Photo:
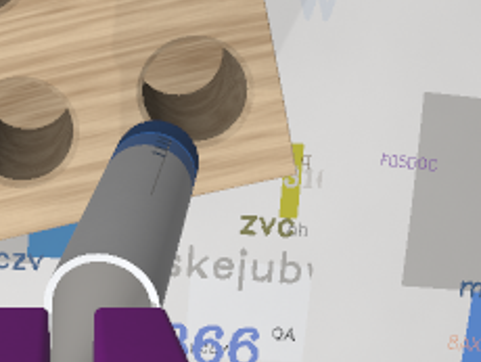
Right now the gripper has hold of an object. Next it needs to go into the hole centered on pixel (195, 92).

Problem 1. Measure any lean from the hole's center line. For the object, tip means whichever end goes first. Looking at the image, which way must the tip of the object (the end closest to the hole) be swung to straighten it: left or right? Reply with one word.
left

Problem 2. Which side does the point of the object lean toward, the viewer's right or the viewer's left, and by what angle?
The viewer's right, 10°

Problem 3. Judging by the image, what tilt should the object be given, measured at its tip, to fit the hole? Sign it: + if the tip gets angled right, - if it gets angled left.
-10°

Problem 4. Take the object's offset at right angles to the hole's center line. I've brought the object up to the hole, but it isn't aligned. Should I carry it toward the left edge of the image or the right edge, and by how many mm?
The right edge, 11.7 mm

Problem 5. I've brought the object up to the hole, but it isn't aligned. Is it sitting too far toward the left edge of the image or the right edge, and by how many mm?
The left edge, 11.7 mm

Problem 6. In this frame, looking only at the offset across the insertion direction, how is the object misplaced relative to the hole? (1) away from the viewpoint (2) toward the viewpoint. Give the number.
1

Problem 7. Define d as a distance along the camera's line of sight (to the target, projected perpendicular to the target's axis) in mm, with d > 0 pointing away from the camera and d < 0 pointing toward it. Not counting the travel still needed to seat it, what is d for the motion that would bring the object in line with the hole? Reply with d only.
-8.9

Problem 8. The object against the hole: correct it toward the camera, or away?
toward the camera
